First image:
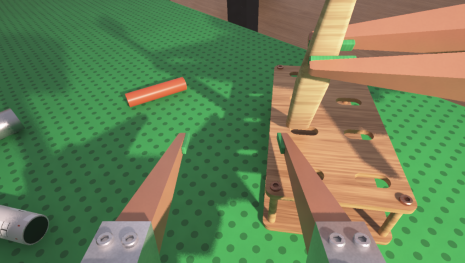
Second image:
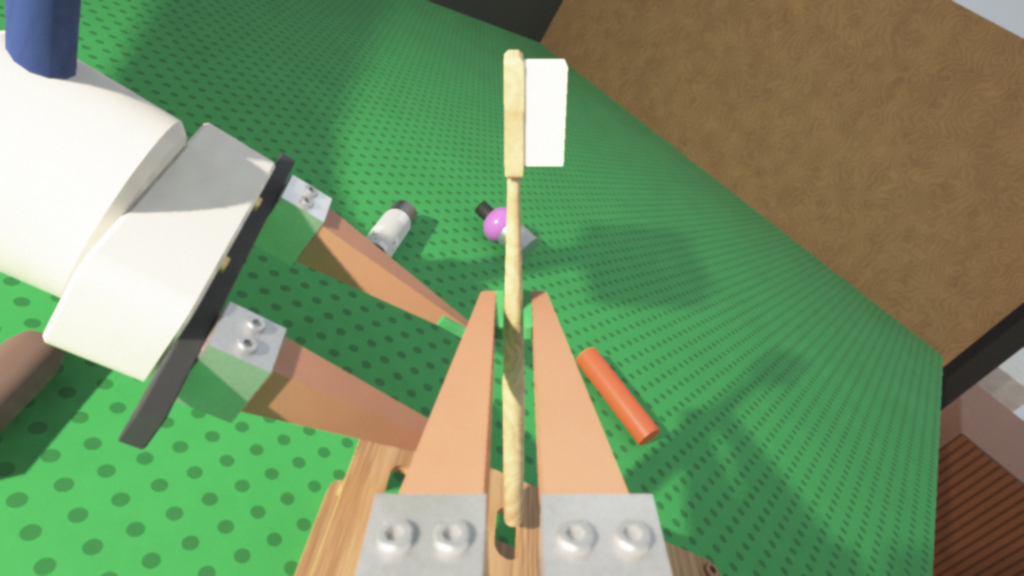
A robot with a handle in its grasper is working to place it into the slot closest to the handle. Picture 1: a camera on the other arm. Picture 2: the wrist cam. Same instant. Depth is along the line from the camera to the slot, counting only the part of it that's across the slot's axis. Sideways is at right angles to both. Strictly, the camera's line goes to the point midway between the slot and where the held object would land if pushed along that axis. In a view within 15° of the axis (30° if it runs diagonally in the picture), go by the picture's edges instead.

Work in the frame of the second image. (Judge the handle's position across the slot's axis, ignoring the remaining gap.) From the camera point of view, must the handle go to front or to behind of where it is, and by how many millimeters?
To front, 4.7 mm
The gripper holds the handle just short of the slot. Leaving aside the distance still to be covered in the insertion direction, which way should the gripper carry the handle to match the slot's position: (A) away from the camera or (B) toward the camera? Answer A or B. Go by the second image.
B
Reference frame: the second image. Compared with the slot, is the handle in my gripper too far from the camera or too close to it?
It's too far from the camera.
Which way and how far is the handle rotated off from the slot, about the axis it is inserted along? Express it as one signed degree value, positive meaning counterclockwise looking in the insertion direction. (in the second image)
+2°
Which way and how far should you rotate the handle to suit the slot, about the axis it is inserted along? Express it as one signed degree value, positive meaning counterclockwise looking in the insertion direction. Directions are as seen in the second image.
-2°
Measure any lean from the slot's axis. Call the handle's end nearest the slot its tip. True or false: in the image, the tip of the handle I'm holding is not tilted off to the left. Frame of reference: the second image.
True
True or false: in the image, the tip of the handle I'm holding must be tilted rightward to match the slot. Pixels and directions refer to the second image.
False
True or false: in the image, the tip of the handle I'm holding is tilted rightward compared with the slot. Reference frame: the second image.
True
